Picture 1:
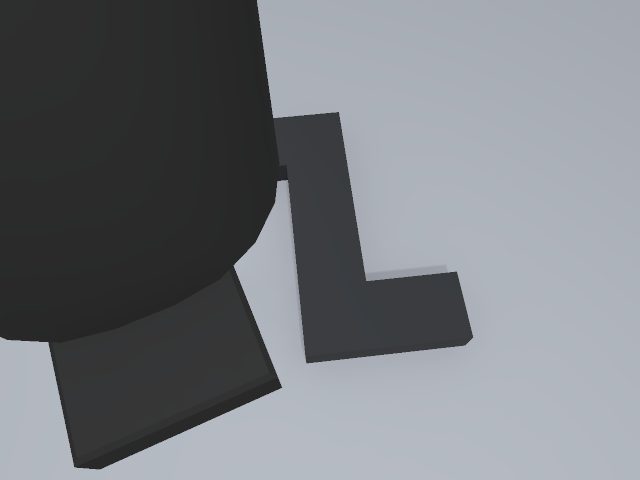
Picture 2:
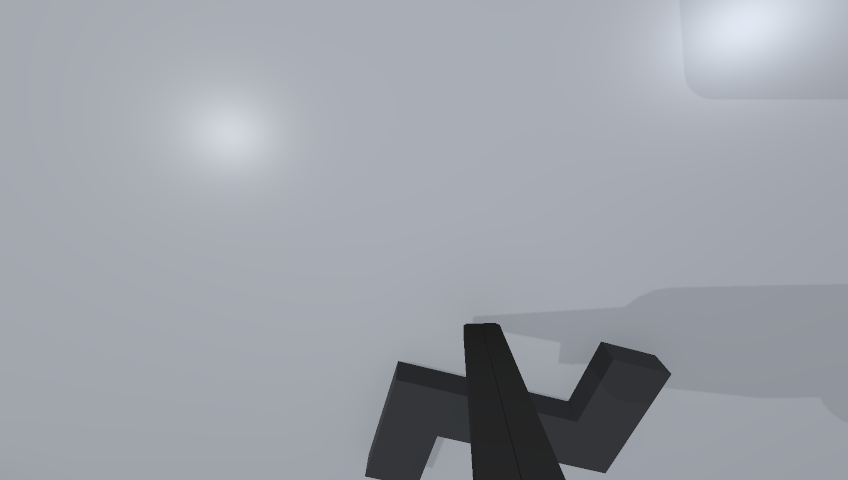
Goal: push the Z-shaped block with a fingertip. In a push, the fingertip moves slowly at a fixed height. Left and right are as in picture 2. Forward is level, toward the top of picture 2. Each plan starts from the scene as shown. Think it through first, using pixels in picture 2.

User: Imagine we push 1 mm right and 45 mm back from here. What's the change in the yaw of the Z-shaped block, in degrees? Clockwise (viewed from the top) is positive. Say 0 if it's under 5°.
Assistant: Center of mass: (503, 418)
Path: (480, 327) to (478, 418)
Looking along the push, its line passes 10 mm right of the center of mass.
Pushing on the right turns it counterclockwise.
Answer: -17

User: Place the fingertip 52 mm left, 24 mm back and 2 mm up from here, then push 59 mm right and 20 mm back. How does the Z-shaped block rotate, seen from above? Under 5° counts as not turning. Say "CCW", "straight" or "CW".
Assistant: Center of mass: (503, 418)
Path: (344, 380) to (491, 419)
Looking along the push, its line passes 1 mm right of the center of mass.
That leaves almost no lever to turn it.
Answer: straight

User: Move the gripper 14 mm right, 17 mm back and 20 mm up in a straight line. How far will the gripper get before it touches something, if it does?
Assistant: Path of the gripper's tip: (480, 327) to (525, 404)
Height above the table: 4 mm to 24 mm
Nothing is in the way.
Answer: All the way

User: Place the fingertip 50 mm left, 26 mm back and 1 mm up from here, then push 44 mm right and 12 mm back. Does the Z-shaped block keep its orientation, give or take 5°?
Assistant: Center of mass: (503, 418)
Path: (349, 384) to (459, 409)
The line of the push goes through the center of mass.
That leaves almost no lever to turn it.
Answer: Yes

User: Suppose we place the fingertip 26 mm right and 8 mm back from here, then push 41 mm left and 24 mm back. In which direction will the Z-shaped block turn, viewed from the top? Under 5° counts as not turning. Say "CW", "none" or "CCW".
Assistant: Center of mass: (503, 418)
Path: (549, 346) to (439, 393)
Looking along the push, its line passes 23 mm right of the center of mass.
Pushing on the right turns it counterclockwise.
Answer: CCW
